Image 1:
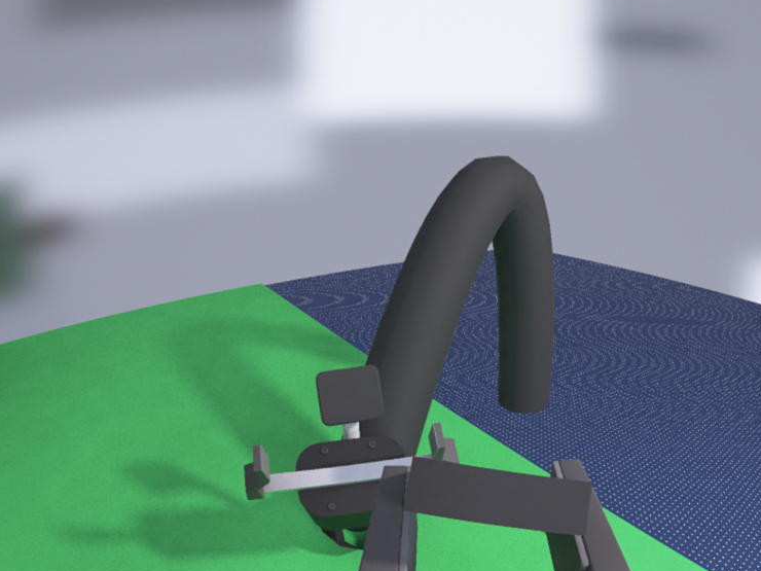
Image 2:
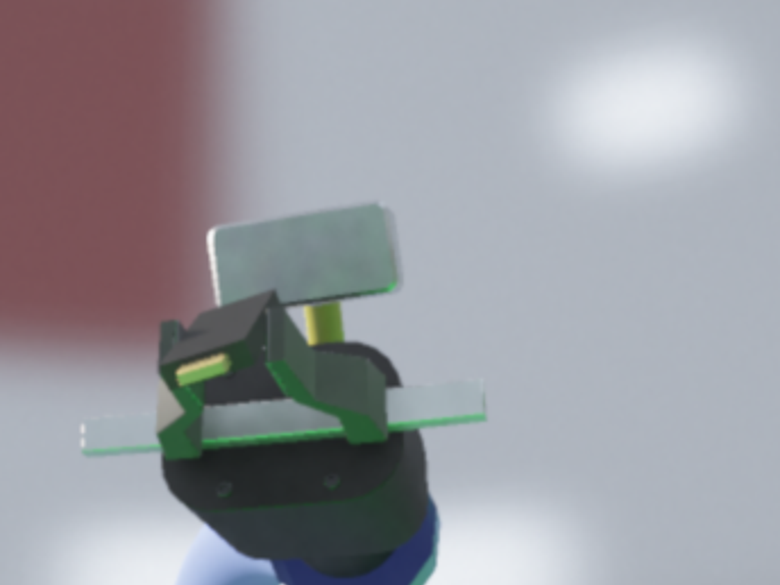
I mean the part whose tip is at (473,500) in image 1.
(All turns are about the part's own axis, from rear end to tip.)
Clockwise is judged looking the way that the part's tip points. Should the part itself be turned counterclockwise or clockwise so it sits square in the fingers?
Counterclockwise
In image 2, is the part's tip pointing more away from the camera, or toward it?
Toward
